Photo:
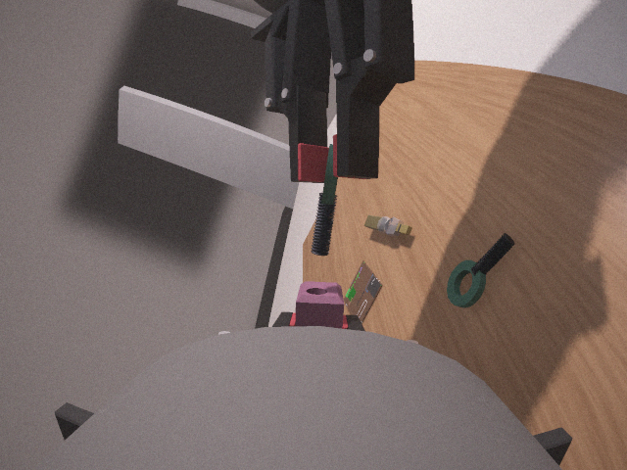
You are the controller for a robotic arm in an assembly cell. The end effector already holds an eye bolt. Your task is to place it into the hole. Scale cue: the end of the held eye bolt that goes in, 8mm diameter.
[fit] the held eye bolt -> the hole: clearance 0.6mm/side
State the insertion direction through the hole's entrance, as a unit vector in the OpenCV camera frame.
[-0.04, 0.99, 0.14]
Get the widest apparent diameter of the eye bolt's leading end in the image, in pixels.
18 px
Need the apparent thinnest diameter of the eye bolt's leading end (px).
5 px
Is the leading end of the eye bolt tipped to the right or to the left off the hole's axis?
Left
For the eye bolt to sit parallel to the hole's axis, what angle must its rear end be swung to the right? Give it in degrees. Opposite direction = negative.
-6
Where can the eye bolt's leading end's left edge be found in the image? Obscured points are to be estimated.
(310, 251)
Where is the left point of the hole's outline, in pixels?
(306, 290)
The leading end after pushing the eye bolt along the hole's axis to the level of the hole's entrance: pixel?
(318, 289)
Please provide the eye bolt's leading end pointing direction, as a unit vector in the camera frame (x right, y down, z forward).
[-0.14, 0.96, 0.24]
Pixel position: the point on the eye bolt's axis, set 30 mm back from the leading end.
(329, 183)
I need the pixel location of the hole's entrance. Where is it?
(316, 291)
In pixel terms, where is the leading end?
(319, 253)
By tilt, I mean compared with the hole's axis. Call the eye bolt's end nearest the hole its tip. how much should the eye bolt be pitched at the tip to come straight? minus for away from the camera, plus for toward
+6°
